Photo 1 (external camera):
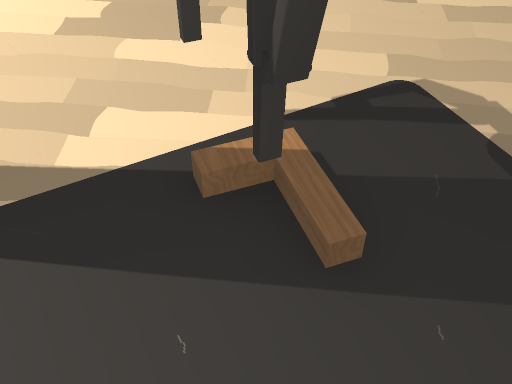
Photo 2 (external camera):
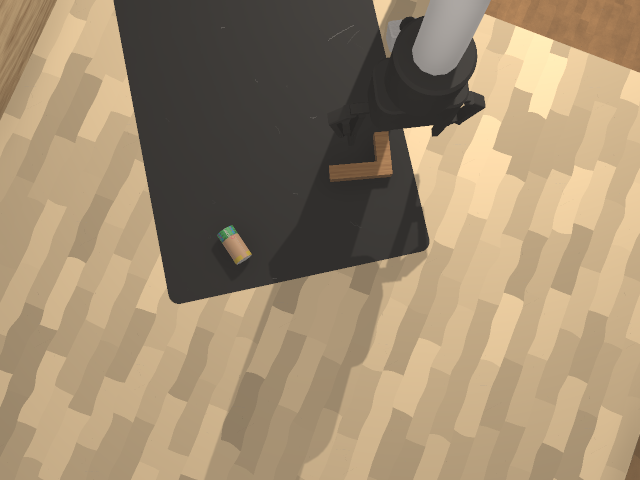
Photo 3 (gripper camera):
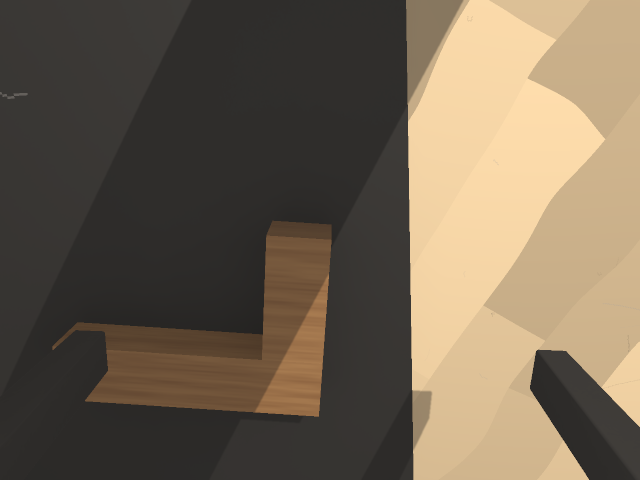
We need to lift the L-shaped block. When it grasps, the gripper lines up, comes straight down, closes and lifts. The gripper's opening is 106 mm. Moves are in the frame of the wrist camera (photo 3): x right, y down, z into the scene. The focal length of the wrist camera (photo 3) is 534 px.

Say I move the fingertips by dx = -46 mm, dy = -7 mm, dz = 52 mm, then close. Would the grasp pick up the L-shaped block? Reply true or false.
true

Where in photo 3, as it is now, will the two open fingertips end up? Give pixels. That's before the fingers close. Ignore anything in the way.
(33, 300) and (338, 313)
